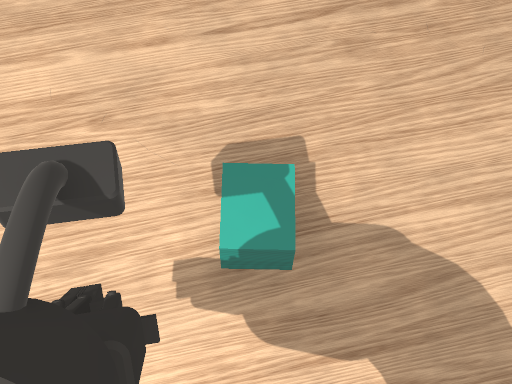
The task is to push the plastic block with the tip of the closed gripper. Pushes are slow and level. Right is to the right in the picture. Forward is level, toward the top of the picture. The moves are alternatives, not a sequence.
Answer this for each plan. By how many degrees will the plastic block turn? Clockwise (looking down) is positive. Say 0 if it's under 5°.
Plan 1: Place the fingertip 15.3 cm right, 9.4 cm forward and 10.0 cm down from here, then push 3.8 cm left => 0
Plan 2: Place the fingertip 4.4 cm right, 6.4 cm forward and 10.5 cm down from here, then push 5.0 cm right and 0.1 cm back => -29
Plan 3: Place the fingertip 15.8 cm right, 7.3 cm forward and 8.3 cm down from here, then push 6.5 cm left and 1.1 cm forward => 32
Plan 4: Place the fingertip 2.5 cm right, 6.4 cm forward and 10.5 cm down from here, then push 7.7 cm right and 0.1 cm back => -38
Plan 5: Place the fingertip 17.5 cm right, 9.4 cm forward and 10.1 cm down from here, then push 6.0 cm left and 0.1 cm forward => 0
